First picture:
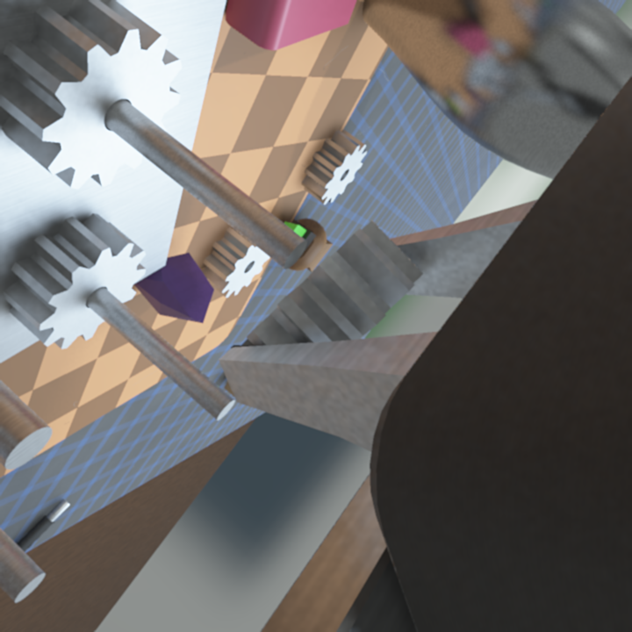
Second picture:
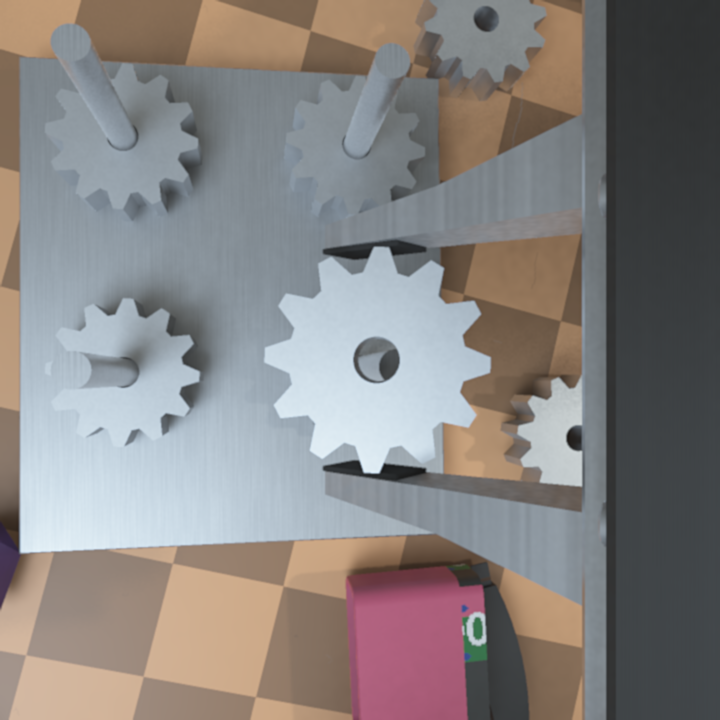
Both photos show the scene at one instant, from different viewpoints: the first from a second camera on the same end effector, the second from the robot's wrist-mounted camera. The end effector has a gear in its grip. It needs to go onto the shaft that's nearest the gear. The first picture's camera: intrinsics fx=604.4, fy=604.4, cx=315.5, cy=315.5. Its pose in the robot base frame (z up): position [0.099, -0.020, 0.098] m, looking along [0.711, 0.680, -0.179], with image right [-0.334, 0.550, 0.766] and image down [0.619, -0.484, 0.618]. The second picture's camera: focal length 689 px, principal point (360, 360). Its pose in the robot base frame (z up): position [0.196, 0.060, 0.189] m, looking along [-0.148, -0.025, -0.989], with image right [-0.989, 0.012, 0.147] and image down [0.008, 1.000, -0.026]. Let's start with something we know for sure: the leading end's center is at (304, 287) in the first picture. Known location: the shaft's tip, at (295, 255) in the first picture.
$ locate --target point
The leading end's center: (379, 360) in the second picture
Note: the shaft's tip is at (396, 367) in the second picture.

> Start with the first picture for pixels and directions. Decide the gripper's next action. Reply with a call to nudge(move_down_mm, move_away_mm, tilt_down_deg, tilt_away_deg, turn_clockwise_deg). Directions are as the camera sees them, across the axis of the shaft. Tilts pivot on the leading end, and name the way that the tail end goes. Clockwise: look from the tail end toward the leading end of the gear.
nudge(-3.6, -1.9, -8, -9, 0)
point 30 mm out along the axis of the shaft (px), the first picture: (427, 359)
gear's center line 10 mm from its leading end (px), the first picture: (341, 326)
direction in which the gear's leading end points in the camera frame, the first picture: [-0.69, -0.72, 0.01]
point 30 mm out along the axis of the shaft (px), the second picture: (440, 363)
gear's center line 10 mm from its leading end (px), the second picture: (377, 360)
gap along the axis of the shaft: 4.5 mm
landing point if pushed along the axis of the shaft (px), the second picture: (374, 360)
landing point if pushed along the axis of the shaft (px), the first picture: (285, 272)
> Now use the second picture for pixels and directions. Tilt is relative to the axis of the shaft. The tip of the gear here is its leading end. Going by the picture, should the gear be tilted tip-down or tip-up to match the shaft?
tip-down
